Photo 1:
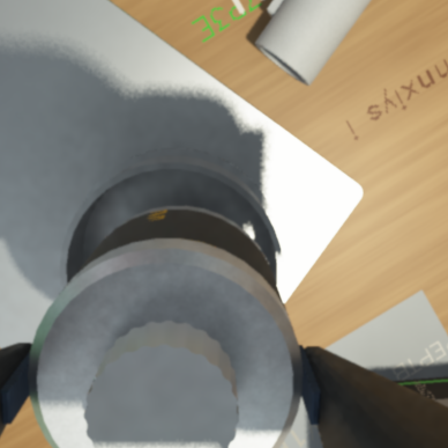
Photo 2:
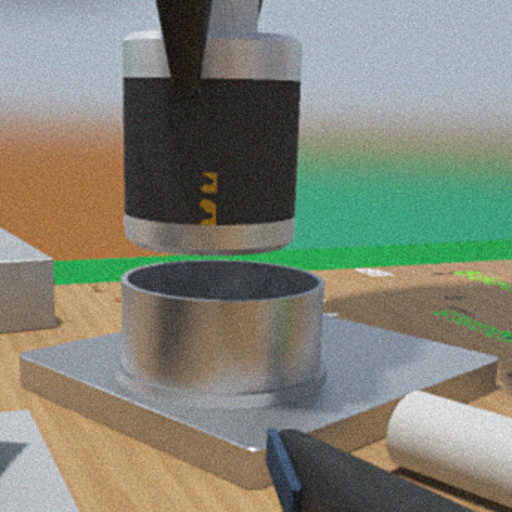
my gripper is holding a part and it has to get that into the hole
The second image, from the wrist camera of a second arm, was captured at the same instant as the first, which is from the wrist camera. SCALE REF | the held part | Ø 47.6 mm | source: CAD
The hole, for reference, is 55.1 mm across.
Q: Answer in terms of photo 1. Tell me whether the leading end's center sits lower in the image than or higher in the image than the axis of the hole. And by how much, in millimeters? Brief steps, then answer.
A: Leading end at [180, 299], hole at [173, 275]
Gap along the axis ≈ 10.7 mm
Pushed straight in, it lands at [182, 289]
Its miss has a component of 13.9 px toward the bottom of the picture
Scale that way ≈ 3.7 px/mm
Offset = 13.9 / 3.7 = 3.8 mm
So: 3.8 mm lower
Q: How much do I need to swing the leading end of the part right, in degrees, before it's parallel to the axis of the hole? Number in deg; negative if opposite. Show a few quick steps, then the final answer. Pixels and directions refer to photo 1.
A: Leading end at [180, 299]
50 mm back along its center line: [168, 375]
If it were straight, that would be at [168, 375]
The difference has a component of 0.1 px left
At about 5.64 px/mm, that's 0.1 / 5.64 = 0.0 mm
Its back end leans asin(0.0 / 50) = 0° that way
So: 0
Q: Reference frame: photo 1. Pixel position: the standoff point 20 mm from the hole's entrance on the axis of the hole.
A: [169, 295]
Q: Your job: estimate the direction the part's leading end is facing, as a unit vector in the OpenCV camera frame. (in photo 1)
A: [-0.08, -0.25, 0.96]
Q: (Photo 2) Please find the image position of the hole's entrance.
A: [223, 278]
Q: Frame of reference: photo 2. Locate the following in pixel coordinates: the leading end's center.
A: [209, 242]
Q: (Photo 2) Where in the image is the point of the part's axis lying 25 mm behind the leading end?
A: [210, 151]
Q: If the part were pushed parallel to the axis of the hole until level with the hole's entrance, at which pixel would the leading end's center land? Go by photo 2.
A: [208, 279]
